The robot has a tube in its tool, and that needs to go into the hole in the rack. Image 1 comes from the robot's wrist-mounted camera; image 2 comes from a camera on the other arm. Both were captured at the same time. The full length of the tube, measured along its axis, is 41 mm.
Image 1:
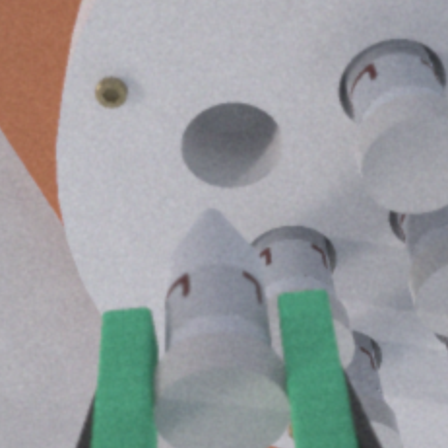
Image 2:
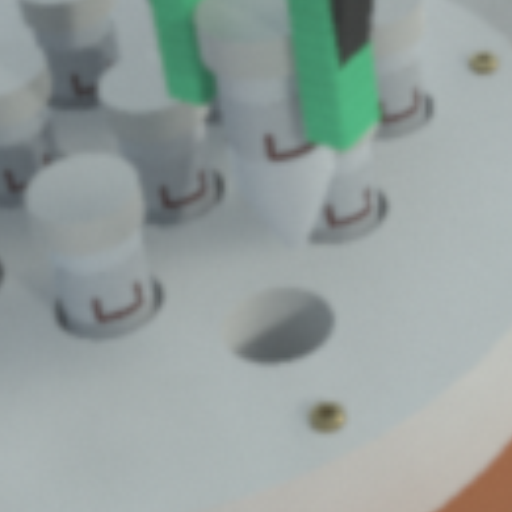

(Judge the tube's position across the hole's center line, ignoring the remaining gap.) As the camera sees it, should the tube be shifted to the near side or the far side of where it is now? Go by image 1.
the near side
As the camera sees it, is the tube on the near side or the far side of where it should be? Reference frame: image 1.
the far side
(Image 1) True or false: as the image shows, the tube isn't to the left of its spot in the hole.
False
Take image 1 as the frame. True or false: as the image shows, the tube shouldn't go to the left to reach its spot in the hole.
True
